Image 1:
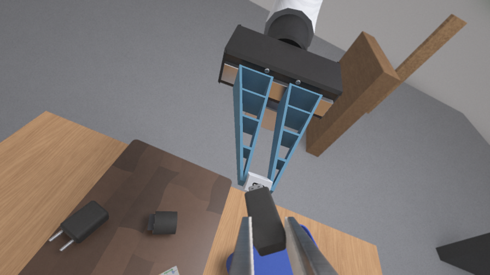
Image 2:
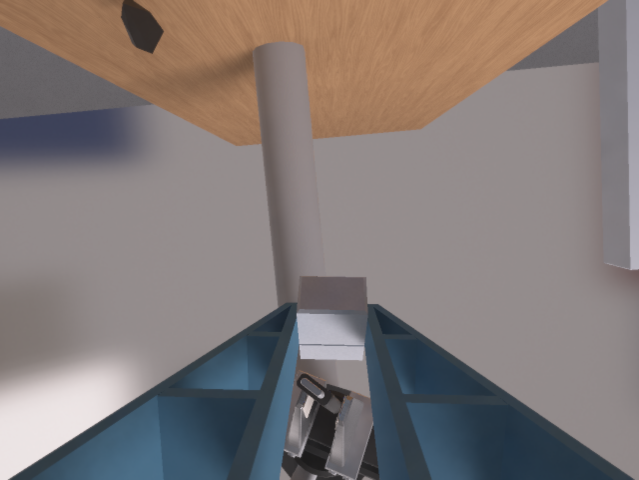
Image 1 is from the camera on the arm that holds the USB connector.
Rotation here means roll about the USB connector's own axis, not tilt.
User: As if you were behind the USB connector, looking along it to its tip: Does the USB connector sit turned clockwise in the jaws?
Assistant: no

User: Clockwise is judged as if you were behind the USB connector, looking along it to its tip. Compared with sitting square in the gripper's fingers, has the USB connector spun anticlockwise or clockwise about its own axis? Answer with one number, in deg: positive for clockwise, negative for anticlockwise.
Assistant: -15
